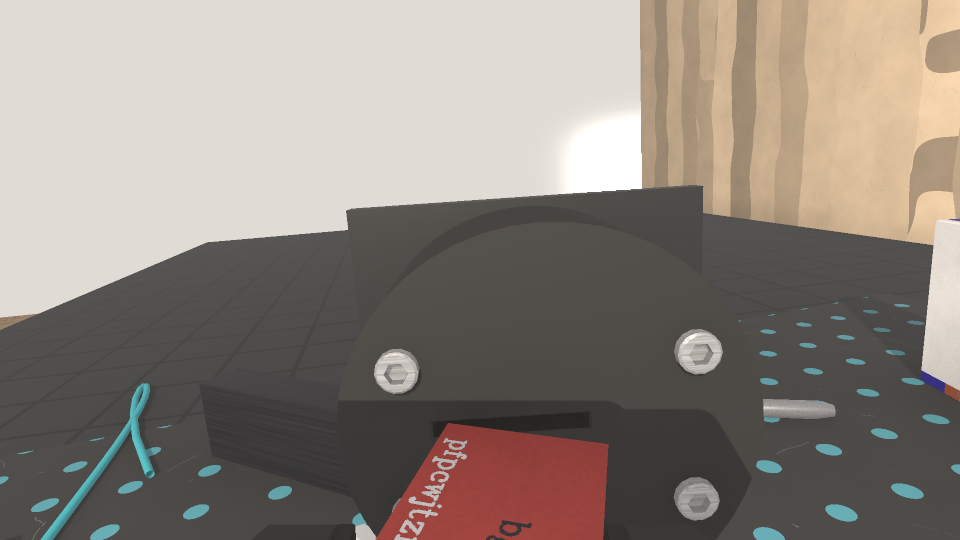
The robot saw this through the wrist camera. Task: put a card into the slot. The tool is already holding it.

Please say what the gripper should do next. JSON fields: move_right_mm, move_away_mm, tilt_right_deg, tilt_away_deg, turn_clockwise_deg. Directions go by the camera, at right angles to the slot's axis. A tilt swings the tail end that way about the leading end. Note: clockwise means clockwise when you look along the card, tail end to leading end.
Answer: {"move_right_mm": -1.9, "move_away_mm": -0.2, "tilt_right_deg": 15, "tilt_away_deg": 0, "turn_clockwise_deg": -4}

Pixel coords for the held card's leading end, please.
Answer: (525, 438)

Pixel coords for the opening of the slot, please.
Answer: (511, 425)

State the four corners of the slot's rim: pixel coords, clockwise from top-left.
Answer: (432, 423), (589, 413), (589, 428), (433, 438)

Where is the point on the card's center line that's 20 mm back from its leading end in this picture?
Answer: (494, 531)

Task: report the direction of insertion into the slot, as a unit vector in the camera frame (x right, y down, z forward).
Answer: [0.00, -0.20, 0.98]

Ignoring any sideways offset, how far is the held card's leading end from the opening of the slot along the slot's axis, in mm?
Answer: 4.2 mm

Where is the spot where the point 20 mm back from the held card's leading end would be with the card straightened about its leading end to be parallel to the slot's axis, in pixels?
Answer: (540, 528)

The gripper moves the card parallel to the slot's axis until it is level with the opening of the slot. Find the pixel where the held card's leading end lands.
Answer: (523, 425)

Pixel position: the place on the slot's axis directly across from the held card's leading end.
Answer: (512, 439)

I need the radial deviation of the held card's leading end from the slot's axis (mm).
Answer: 1.9 mm
